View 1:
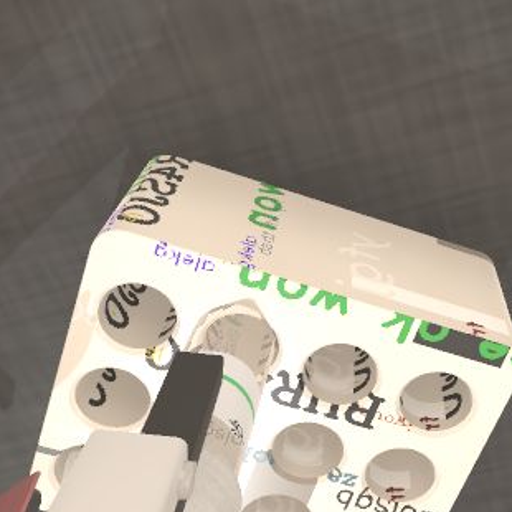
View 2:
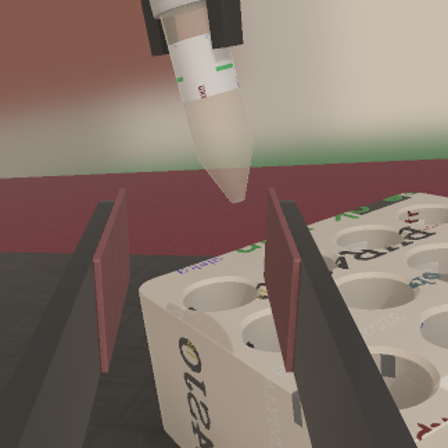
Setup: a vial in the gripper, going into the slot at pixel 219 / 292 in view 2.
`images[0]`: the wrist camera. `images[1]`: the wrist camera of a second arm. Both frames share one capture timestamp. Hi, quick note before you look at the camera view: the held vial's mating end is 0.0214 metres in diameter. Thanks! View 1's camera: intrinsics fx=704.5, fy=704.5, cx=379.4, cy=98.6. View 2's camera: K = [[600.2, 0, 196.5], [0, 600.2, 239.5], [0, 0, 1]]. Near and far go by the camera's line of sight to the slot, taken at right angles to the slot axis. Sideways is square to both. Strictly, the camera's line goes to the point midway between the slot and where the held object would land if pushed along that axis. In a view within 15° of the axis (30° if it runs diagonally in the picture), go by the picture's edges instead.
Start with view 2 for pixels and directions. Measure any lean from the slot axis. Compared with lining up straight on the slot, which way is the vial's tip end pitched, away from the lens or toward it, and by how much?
Toward the lens, 4°
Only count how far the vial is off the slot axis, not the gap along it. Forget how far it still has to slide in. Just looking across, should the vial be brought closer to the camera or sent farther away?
closer
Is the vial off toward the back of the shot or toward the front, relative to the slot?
Toward the back
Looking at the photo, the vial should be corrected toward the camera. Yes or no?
Yes
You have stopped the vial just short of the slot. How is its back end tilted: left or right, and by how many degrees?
Left, 7°
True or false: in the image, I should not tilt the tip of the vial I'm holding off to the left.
False
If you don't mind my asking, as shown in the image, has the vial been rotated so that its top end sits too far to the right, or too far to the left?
Its top end sits 7° too far to the left.
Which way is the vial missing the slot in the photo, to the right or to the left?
It's missing it to the right.
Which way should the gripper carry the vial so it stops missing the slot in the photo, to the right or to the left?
It should carry it to the left.
